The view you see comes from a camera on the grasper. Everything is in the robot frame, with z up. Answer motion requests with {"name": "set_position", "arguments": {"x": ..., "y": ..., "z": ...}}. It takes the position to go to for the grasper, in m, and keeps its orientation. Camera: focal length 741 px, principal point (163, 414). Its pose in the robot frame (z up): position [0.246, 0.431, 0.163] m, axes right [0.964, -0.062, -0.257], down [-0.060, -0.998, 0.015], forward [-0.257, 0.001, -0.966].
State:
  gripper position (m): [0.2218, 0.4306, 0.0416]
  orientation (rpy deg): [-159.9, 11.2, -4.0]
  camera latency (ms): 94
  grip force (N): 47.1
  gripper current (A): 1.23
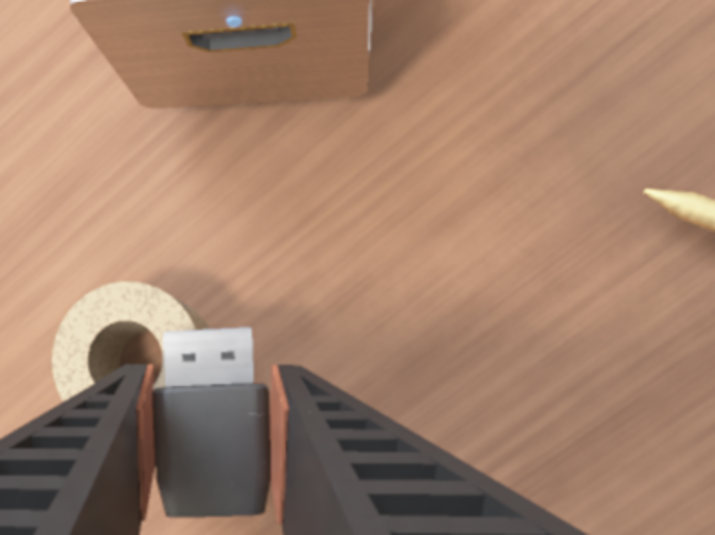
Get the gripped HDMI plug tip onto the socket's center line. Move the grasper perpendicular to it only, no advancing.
{"name": "set_position", "arguments": {"x": 0.2267, "y": 0.4301, "z": 0.0510}}
